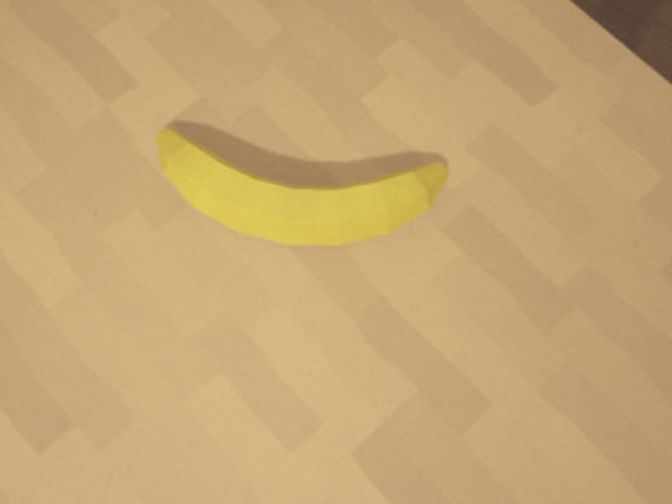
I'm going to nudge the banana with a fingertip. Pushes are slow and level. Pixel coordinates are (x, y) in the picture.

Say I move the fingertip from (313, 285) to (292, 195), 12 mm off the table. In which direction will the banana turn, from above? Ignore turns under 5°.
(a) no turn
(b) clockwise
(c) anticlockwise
a
